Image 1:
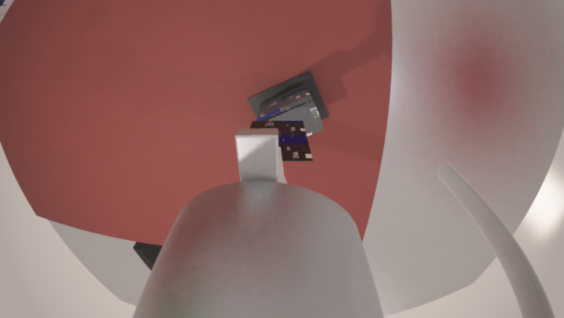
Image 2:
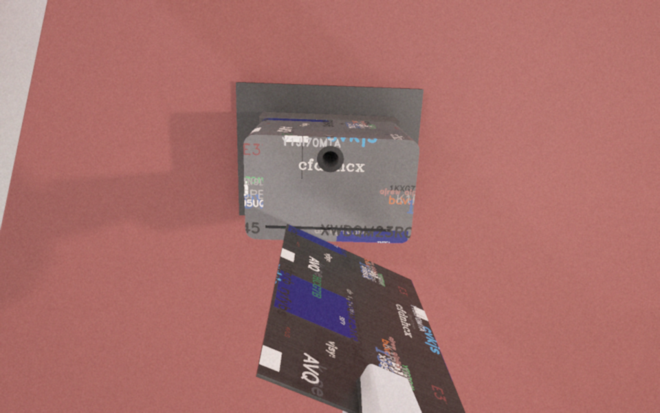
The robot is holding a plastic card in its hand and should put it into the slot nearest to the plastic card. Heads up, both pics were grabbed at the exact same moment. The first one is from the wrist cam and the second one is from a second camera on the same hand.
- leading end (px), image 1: x=277, y=121
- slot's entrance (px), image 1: x=284, y=111
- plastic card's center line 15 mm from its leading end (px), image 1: x=277, y=125
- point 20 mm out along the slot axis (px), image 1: x=284, y=116
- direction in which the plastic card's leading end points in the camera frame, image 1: [0.01, -0.49, 0.87]
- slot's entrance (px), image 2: x=327, y=228
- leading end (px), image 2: x=350, y=253
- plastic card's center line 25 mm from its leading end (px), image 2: x=354, y=283
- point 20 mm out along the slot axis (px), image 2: x=328, y=246
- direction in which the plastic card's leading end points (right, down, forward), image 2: [-0.02, -0.32, 0.95]
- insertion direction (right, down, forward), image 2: [-0.02, -0.32, 0.95]
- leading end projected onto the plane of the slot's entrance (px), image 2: x=346, y=229
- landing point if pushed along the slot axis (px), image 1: x=278, y=114
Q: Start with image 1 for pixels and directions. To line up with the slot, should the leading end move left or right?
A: right
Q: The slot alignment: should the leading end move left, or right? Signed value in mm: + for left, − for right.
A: -8
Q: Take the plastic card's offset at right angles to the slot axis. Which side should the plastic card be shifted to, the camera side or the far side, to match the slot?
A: The camera side, 3 mm.
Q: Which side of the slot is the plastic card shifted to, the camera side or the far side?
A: The far side, 3 mm.
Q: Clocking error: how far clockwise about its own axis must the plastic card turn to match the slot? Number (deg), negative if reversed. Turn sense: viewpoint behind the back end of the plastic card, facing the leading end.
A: -24
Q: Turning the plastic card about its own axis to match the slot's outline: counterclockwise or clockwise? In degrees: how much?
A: 24 degrees counterclockwise
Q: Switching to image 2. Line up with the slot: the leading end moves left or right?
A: left
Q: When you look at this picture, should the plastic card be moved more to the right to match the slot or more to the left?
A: left
